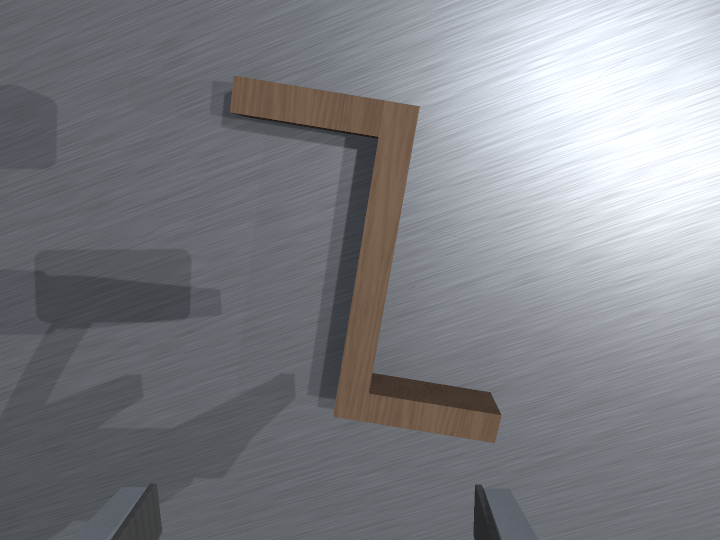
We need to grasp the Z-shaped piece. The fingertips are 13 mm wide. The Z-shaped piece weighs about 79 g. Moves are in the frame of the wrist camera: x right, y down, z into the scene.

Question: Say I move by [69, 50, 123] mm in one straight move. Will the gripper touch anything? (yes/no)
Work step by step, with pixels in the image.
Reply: Path of the gripper's tip: [315, 508] to [484, 492]
Height above the table: 169 mm to 57 mm
Nothing is in the way.
Answer: no

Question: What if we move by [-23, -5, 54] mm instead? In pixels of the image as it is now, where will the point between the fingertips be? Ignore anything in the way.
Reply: [260, 417]
